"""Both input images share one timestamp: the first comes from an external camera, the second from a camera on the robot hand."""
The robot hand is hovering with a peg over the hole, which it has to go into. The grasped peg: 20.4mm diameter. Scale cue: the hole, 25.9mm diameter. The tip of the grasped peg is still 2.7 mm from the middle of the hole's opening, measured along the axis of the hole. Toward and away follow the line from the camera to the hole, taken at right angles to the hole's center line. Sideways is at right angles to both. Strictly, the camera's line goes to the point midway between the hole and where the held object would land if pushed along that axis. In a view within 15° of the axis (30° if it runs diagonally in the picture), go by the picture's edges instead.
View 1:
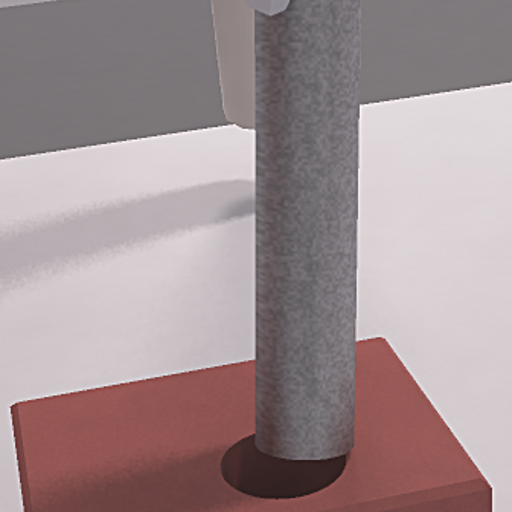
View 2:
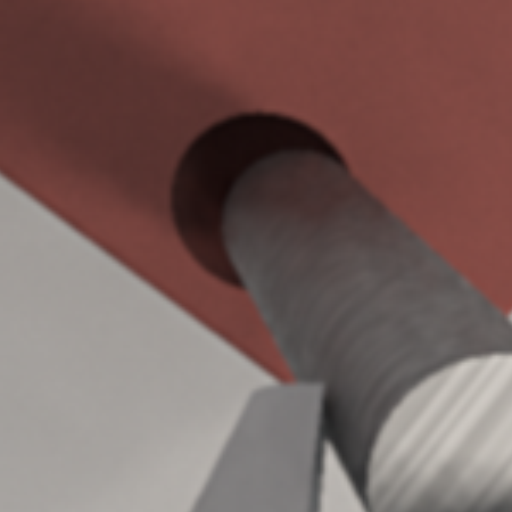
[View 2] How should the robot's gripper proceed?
Tilt the peg's rear end 10.6 deg to the left and 9.5 deg further from the camera, pivoting on its tip. Shift the peg 5 mm to the left. Then guide it straight in.
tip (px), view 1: (304, 443)
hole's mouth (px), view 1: (283, 462)
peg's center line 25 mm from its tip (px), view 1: (305, 324)
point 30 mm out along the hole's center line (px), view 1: (273, 331)
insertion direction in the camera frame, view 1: [0.07, 0.90, 0.42]
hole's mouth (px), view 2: (263, 203)
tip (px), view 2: (296, 224)
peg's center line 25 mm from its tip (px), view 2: (325, 261)
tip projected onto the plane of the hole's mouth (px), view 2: (298, 219)
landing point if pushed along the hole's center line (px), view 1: (305, 454)

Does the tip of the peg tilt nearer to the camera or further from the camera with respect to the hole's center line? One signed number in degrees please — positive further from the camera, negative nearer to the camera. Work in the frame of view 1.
-13.6

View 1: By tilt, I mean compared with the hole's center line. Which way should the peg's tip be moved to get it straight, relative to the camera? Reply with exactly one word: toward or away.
away
